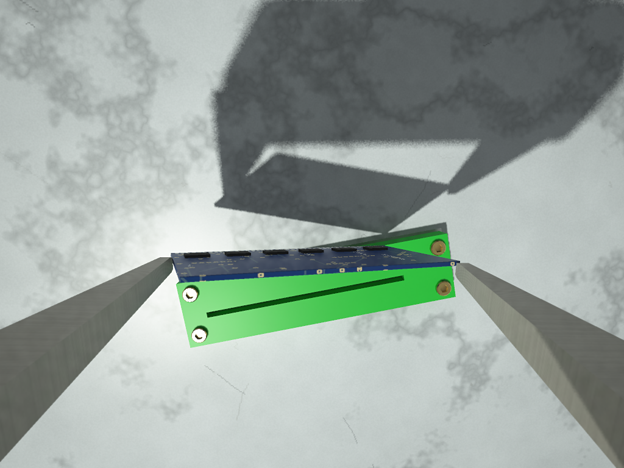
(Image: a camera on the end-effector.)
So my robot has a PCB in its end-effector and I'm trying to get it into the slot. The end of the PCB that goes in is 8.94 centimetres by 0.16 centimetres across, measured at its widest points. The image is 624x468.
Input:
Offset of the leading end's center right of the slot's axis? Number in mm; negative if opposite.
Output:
-8.4
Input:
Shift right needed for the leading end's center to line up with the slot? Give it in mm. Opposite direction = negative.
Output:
8.4
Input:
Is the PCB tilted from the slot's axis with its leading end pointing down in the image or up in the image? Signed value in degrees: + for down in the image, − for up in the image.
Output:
2.1
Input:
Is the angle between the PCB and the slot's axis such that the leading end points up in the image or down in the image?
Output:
Down
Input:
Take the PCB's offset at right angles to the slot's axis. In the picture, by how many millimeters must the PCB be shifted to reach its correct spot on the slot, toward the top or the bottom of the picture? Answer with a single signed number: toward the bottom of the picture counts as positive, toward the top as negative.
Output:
+23.5 mm
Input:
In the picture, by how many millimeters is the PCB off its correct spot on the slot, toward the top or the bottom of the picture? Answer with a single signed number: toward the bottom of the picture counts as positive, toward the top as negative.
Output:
-23.5 mm
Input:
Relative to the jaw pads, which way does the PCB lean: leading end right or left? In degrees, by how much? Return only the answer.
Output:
21.9° left
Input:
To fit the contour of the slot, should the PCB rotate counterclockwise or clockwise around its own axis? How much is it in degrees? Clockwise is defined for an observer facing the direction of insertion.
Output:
11.2° counterclockwise
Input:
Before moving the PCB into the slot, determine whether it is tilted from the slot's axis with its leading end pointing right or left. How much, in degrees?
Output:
18.0° left
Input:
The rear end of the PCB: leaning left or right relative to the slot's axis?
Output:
Right
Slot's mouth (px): (306, 296)
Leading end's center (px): (287, 250)
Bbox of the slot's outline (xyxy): [209, 275, 401, 317]
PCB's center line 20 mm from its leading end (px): (304, 257)
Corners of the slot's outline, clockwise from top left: (209, 311), (400, 275), (401, 280), (210, 317)
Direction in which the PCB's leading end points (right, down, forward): [-0.37, -0.08, 0.93]
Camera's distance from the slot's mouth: 18.8 cm
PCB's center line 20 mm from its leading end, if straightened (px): (287, 260)
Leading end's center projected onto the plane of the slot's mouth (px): (287, 244)
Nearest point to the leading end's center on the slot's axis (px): (308, 306)
